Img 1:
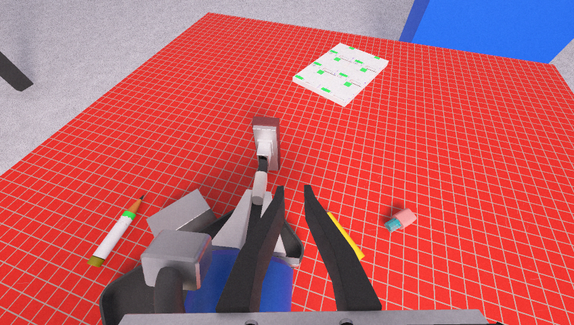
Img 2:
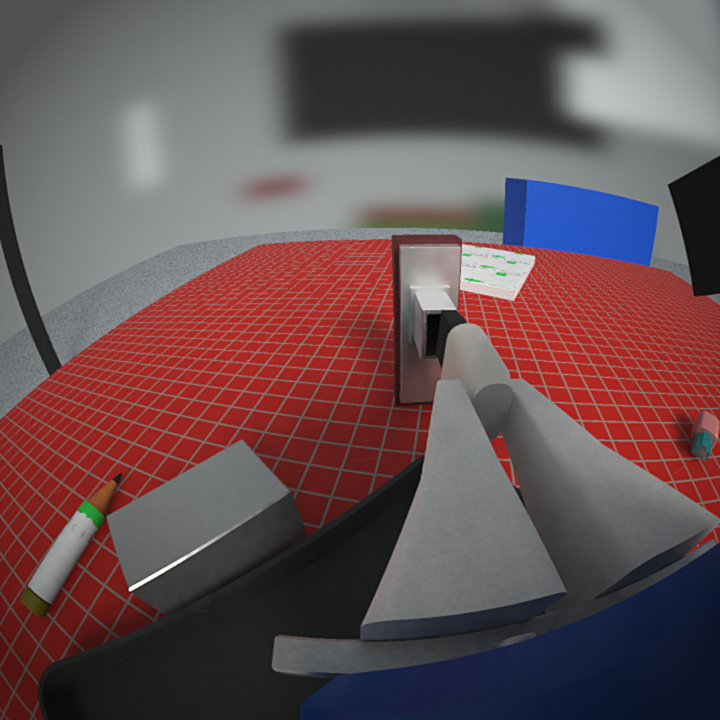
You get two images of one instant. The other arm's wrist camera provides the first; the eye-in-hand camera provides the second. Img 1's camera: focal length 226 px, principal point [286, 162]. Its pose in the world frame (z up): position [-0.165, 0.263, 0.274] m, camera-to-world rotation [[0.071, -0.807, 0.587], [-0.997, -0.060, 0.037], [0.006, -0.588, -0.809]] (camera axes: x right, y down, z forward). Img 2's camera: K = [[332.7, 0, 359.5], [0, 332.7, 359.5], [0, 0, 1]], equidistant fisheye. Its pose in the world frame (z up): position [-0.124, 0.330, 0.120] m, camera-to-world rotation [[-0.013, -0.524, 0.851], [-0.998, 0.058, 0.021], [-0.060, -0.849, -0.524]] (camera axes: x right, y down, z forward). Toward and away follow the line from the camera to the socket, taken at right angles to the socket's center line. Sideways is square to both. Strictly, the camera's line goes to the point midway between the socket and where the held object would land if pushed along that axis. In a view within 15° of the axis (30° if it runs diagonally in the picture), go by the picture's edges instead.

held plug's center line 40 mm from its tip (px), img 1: [258, 195]
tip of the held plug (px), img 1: [263, 163]
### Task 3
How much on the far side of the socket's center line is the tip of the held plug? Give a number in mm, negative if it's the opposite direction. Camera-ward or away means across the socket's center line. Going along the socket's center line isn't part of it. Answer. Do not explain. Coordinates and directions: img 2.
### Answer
-4
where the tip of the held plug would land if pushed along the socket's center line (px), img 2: [445, 322]
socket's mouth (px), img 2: [438, 335]
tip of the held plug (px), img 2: [449, 332]
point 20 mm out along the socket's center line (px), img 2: [449, 361]
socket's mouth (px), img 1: [263, 160]
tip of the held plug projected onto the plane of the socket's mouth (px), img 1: [265, 158]
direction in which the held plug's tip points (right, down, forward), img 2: [0.00, -0.54, 0.84]
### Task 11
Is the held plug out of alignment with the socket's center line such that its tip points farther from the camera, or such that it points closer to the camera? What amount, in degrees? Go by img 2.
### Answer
closer, 1 degree
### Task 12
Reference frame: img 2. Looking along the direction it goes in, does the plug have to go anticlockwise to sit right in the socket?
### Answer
Yes
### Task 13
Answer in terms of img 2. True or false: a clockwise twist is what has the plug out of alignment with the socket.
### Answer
True
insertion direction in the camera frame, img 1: [0.09, -0.81, 0.59]
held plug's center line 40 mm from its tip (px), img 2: [482, 401]
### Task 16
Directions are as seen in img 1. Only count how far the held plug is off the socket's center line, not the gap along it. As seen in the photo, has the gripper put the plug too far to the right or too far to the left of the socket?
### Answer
It has put it too far to the right.
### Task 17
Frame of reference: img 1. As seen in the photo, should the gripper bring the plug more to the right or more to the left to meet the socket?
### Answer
It should bring it more to the left.
